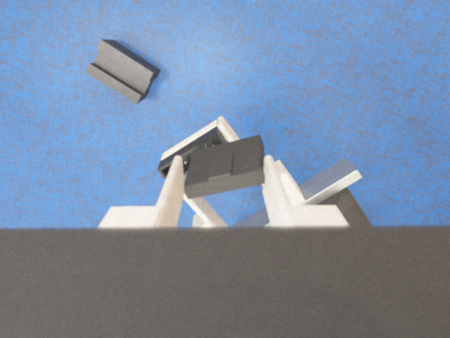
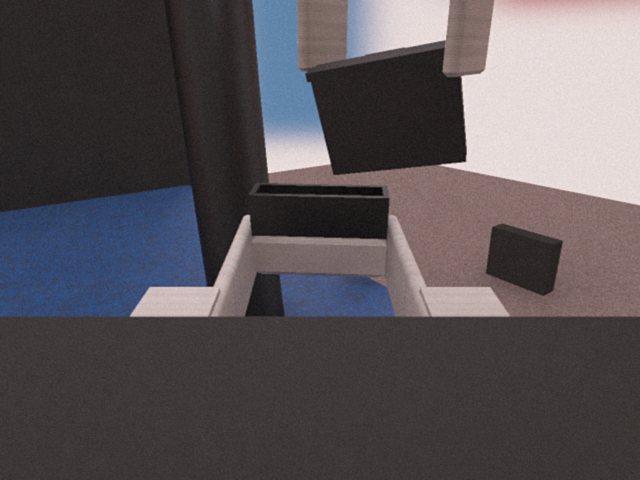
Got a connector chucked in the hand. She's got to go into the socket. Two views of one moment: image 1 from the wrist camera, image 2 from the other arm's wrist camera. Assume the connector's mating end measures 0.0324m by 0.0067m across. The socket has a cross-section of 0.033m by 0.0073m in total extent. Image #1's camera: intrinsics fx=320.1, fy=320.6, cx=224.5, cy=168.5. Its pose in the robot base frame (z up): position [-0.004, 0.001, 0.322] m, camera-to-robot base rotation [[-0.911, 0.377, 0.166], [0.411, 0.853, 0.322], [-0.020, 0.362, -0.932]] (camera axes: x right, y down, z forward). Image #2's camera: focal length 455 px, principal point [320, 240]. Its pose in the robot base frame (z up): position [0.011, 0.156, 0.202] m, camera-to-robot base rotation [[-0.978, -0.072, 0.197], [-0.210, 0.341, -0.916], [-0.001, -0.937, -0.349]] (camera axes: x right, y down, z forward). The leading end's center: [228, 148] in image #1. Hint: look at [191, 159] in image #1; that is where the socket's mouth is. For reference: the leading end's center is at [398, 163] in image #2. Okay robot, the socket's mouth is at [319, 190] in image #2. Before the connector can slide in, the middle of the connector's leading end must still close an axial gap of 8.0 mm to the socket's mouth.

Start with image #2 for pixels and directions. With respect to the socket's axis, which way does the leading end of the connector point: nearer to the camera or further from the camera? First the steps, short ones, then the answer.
If it were straight, the connector would be seen about 74° from end-on
It's seen about 66° from end-on
Its rear end leans 74 - 66 = 8° nearer to the camera, so its leading end points further from the camera
So: further
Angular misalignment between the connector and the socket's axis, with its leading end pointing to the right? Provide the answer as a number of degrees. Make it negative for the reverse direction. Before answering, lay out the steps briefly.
Leading end at [398, 163]
20 mm back along its center line: [385, 83]
If it were straight, that would be at [404, 78]
The difference has a component of 19.7 px to the left
At about 4.43 px/mm, that's 19.7 / 4.43 = 4.4 mm
Its rear end leans asin(4.4 / 20) = 13° that way, so its leading end points to the right
So: 13
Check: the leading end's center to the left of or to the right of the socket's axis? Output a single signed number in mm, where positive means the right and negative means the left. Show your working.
Leading end at [398, 163], socket at [319, 190]
Gap along the axis ≈ 8.0 mm
Pushed straight in, it lands at [396, 194]
Its miss has a component of 76.6 px to the right
Scale that way ≈ 3.87 px/mm
Offset = 76.6 / 3.87 = 19.8 mm
So: 19.8
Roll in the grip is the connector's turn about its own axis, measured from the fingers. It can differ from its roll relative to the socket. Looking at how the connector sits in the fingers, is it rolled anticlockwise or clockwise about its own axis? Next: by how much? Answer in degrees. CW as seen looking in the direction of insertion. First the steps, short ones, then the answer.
Across its leading end, its midline runs from [336, 170] to [466, 156]
Square in the fingers, that would run from [344, 160] to [461, 167]
So it's rolled about 20° anticlockwise
So: 20° anticlockwise
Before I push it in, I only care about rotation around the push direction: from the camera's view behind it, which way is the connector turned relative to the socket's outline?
Clockwise
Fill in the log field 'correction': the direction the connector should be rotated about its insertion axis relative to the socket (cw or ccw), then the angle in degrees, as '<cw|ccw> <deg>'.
ccw 13
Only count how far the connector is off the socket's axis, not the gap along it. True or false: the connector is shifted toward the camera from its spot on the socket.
True
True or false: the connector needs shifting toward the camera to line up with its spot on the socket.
False
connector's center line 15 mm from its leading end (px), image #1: [225, 168]
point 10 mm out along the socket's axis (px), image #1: [190, 168]
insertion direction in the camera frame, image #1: [-0.03, -0.42, 0.90]
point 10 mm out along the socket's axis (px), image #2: [319, 152]
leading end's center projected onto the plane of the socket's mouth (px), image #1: [227, 142]
